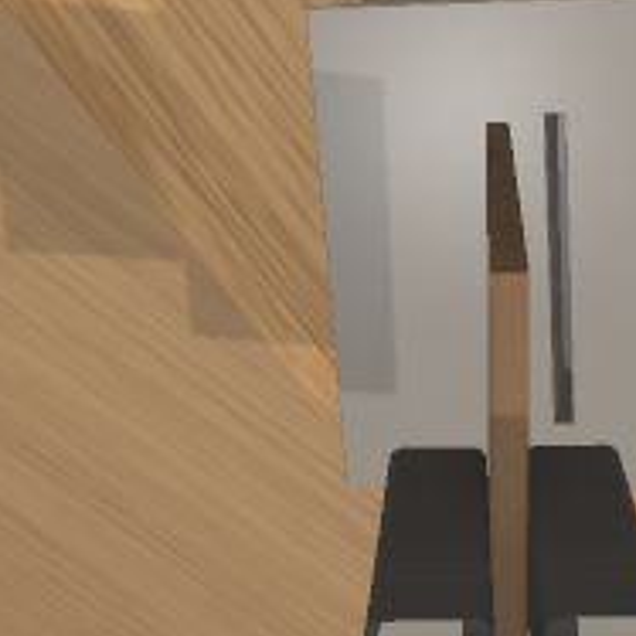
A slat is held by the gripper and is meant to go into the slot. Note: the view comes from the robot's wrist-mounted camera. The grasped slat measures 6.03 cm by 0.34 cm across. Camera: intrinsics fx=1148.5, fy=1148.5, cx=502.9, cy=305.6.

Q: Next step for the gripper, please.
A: Tilt the slat's back end 7° to the left, pivoting on its leading end. Twist it 2° anticlockwise, as seen from its back end. Shift the slat 7.6 mm to the right and 3.0 mm toward the bottom of the picture. Then slide it straight in.
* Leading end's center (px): (498, 311)
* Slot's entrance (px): (559, 275)
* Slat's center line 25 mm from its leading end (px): (500, 365)
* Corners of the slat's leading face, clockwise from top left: (486, 122), (508, 122), (508, 482), (488, 482)
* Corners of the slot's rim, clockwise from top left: (544, 114), (565, 113), (573, 424), (553, 424)
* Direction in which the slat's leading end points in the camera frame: [-0.02, -0.30, 0.95]
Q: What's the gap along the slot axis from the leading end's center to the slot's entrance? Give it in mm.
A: Can't tell exactly when looking along the axis: about 27 to 50 mm. A side view would help.
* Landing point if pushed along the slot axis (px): (519, 258)
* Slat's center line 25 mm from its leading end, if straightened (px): (477, 361)
